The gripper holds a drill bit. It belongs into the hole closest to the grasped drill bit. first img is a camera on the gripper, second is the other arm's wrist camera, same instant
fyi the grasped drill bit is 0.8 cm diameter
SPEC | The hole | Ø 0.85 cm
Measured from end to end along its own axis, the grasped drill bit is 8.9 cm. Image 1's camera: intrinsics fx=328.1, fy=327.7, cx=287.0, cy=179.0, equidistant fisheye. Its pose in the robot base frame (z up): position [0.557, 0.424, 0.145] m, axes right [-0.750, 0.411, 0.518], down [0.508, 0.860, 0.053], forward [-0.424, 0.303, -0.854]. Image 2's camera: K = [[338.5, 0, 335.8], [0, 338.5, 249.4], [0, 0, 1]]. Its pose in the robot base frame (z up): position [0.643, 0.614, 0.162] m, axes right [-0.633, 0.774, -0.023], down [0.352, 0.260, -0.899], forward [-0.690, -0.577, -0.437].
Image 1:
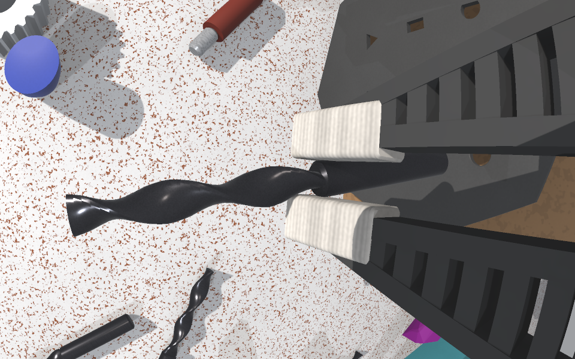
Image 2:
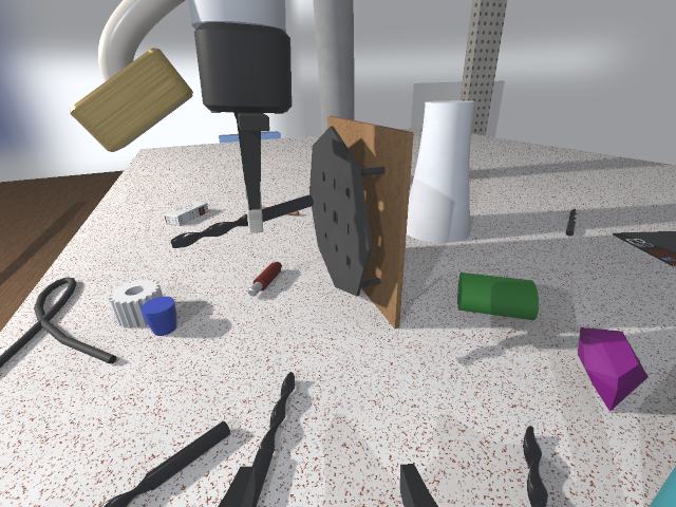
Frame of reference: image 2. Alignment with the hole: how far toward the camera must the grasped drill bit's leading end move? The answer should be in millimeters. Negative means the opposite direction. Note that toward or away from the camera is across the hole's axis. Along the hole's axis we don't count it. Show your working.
Image 2: leading end at (311, 200), hole at (347, 193)
Image 1: leading end at (439, 160), hole at (480, 153)
Let g be the gap along the axis, d the offset away from image 2's camera, and s the offset downward in image 2
s ≈ 1.1 mm
In image 2 it looks 24.5 mm out along the axis: 0.93 g + 0.36 d = 24.5
In image 1 it looks 3.6 mm across the axis (down is positive): -0.91 d + 0.42 s = 3.6
Solving: g = 27.7 mm, d = -3.4 mm
Final answer: -3.4
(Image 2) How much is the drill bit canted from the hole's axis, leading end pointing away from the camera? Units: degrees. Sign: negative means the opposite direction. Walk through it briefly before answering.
If it were straight, the drill bit would be seen about 75° from end-on
It's seen about 70° from end-on
Its rear end leans 75 - 70 = 5° toward the camera, so its leading end points away from the camera
Final answer: 5
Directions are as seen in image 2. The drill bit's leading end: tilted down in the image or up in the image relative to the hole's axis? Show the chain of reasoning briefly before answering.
Leading end at (311, 200)
50 mm back along its center line: (238, 223)
If it were straight, that would be at (234, 210)
The difference has a component of 13.1 px down in the image
At about 1.64 px/mm, that's 13.1 / 1.64 = 8.0 mm
Its rear end leans asin(8.0 / 50) = 9° that way, so its leading end points up in the image
Final answer: Up
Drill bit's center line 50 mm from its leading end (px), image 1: (271, 186)
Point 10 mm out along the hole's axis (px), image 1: (467, 151)
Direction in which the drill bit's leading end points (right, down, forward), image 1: [0.91, -0.13, 0.40]
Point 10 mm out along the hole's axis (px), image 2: (334, 195)
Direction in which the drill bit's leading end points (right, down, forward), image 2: [0.87, -0.34, 0.36]
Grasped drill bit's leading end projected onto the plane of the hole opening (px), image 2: (349, 195)
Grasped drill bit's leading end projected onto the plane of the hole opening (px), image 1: (479, 164)
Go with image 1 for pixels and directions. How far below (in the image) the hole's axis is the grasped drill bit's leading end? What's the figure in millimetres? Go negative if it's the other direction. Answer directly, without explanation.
3.7
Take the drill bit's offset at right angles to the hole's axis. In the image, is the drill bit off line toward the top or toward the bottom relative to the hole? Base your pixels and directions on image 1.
Toward the bottom
